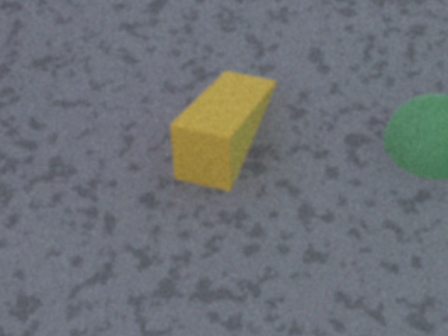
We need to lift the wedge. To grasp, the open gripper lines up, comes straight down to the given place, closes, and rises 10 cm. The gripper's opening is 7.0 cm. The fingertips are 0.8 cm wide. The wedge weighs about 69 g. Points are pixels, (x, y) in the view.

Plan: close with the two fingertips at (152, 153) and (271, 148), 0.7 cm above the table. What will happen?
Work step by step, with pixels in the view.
Way in: clear.
The fingers overlap it by 3.1 cm from their tips.
Width at the pads: 3.8 cm
Once gripped, the pads press on it about 20° from head-on.
Weight: about 69 g
Center of mass: (220, 127), 1.4 cm horizontally from the middle of where it's gripped
The pads can hold that.
Answer: It's held firmly, and lifts cleanly.
